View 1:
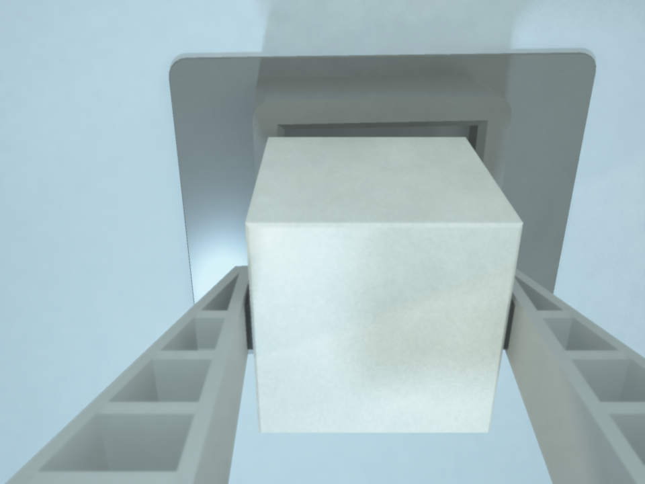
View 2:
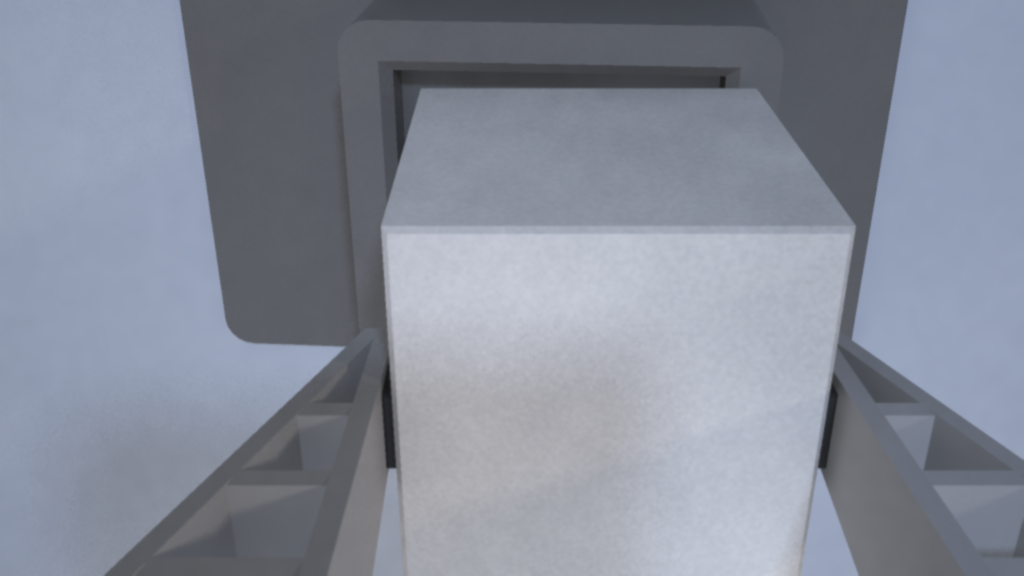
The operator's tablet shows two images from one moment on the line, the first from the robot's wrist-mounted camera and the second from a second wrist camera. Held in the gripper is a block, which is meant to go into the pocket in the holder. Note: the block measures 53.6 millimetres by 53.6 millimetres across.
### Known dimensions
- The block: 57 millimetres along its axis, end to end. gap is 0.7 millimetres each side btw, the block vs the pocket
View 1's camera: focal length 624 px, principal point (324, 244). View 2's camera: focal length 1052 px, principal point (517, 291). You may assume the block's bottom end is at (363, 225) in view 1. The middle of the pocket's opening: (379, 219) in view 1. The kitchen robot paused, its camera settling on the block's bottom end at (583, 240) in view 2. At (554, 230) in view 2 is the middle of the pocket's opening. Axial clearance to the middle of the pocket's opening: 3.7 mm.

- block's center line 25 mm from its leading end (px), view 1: (369, 266)
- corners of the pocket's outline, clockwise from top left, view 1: (284, 131), (480, 127), (461, 295), (289, 301)
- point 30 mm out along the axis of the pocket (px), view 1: (397, 267)
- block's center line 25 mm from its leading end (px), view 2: (593, 307)
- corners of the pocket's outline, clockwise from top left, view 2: (390, 72), (727, 79), (700, 370), (406, 359)
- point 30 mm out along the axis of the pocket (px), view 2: (546, 311)
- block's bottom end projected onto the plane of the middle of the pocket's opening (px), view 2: (584, 231)
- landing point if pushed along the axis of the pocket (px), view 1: (362, 220)
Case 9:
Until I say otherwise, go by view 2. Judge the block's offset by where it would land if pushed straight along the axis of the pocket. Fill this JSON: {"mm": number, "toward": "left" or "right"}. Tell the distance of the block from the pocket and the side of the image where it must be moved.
{"mm": 5, "toward": "left"}
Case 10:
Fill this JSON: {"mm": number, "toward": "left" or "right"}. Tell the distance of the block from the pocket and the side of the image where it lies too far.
{"mm": 5, "toward": "right"}
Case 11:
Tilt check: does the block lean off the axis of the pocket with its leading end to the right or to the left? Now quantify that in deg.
4° left
